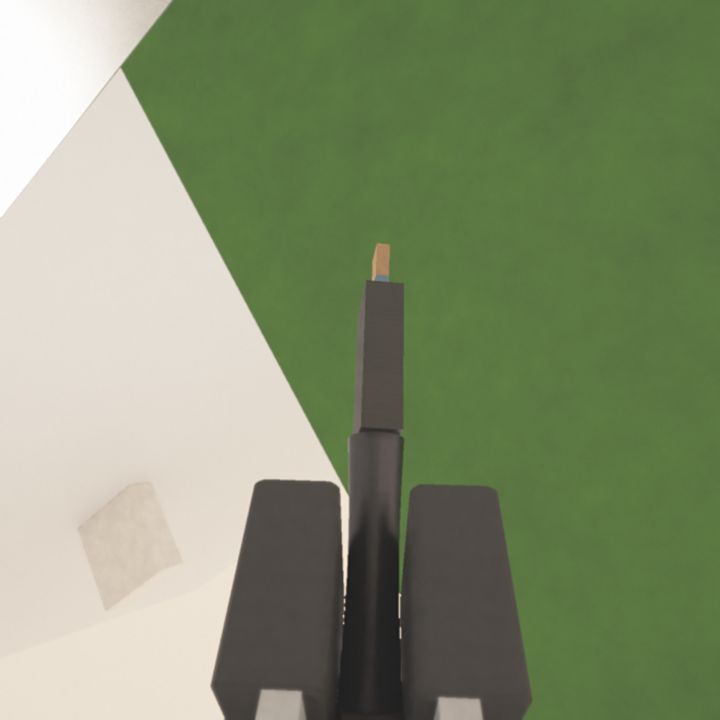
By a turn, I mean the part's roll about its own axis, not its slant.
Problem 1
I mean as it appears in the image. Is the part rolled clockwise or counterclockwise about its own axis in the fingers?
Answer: Clockwise
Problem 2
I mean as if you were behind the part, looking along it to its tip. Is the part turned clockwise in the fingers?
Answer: Yes
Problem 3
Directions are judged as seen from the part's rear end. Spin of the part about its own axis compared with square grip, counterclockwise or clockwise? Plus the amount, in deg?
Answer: Clockwise, 7.2°
